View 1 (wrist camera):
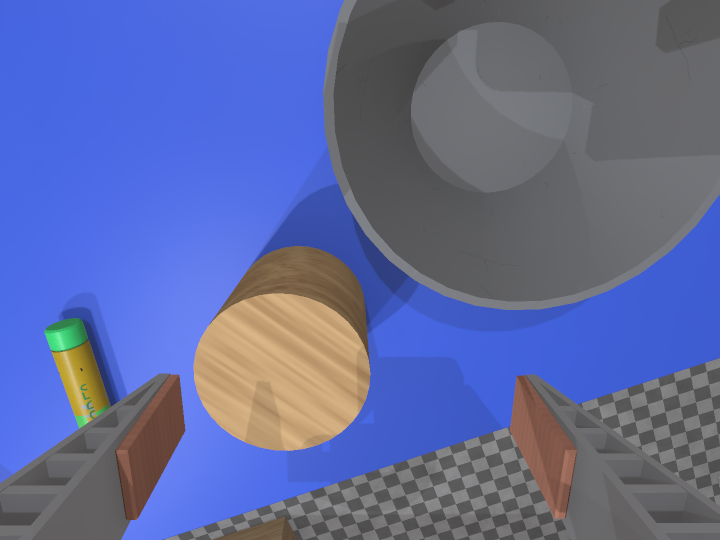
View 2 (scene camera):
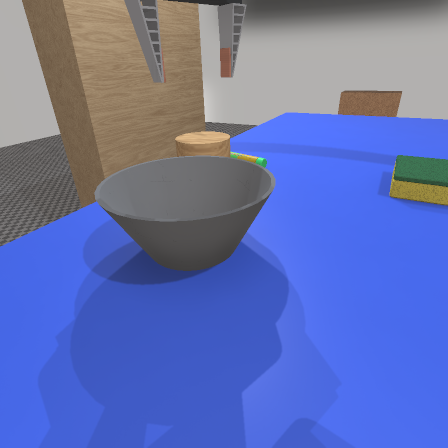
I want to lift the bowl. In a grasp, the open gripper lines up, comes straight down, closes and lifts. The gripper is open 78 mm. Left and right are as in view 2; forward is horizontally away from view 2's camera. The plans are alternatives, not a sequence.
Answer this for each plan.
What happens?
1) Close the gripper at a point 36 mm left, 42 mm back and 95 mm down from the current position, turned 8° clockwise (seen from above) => A finger hits the bowl on the way in.
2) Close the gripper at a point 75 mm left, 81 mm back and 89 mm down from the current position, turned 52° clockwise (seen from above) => It swings in the fingers, since they grip too far from its center of mass.
